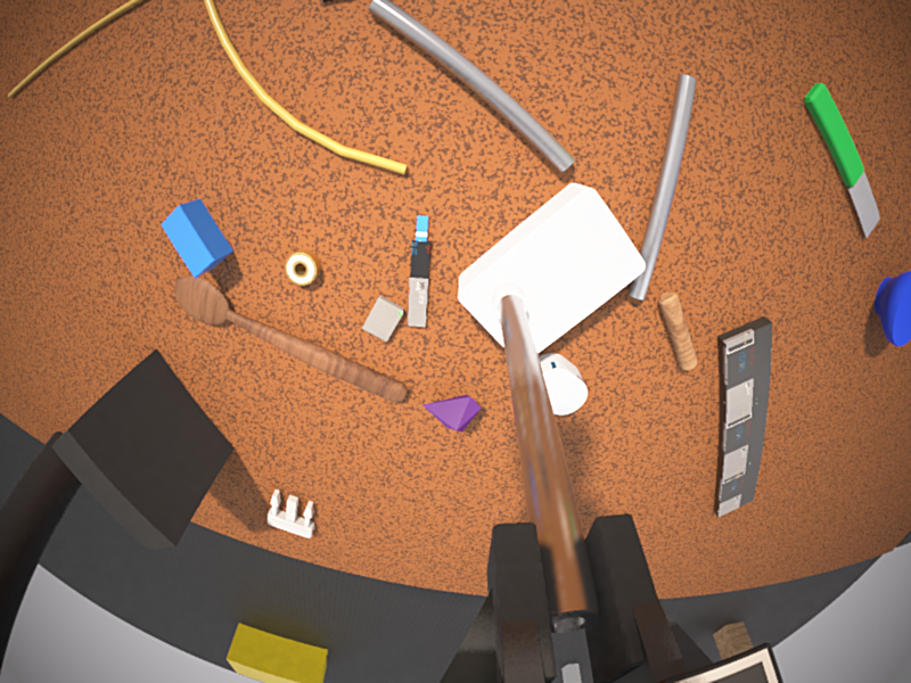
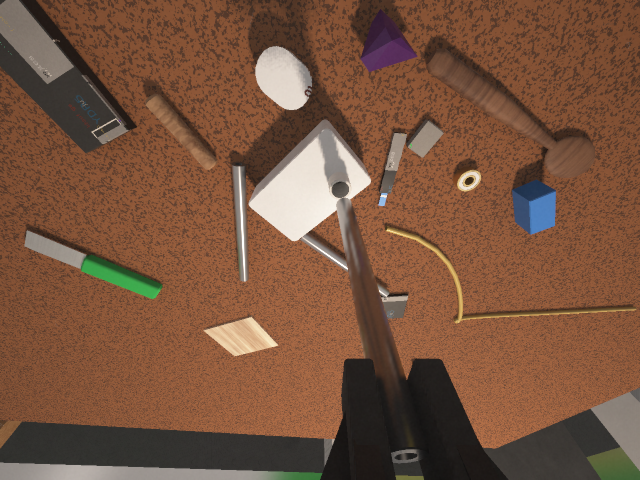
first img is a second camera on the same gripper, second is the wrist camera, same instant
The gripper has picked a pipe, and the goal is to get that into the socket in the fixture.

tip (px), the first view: (510, 305)
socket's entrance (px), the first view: (510, 307)
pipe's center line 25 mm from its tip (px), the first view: (517, 336)
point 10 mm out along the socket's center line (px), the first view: (513, 316)
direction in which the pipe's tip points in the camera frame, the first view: [0.03, -0.48, 0.87]
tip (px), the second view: (344, 204)
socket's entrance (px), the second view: (340, 189)
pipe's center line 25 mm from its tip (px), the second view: (349, 226)
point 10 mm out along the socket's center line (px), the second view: (341, 197)
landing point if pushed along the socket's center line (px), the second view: (342, 197)
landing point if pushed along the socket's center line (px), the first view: (507, 296)

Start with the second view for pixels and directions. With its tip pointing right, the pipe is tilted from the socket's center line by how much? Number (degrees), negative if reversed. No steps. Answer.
-1

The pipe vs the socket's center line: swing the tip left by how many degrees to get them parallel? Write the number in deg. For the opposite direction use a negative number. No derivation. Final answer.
-1

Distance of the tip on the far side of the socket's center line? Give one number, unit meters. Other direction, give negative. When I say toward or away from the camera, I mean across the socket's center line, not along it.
0.005

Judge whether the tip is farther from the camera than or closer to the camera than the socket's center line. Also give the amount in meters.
0.005 m farther

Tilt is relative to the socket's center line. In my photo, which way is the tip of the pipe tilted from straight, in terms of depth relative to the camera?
Away from the camera

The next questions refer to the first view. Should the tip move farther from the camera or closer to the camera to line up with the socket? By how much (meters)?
0.005 m farther

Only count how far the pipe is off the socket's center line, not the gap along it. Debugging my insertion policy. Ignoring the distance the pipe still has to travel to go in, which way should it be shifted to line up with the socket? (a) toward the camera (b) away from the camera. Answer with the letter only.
b
